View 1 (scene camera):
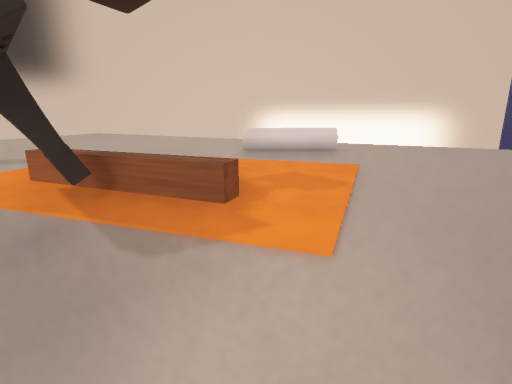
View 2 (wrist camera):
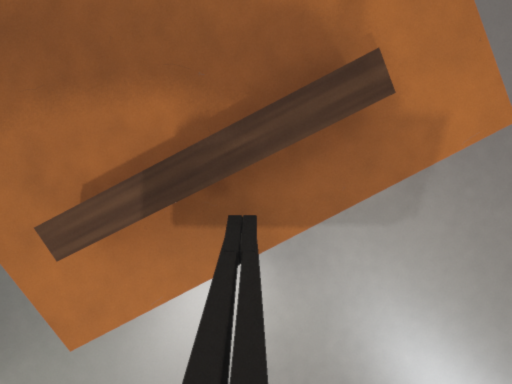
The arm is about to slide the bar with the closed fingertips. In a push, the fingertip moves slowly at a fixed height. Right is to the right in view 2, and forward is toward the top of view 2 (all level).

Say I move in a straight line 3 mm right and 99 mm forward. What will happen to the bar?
It slides, and turns counterclockwise by about 30° (seen from above).

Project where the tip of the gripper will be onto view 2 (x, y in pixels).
(246, 53)

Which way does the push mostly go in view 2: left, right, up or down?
up

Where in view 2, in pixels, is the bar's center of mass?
(209, 164)

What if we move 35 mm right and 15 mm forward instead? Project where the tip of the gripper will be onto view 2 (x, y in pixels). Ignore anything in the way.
(299, 199)

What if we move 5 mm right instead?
(251, 222)

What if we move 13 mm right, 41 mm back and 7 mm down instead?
(262, 276)

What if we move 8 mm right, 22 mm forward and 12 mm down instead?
(256, 186)
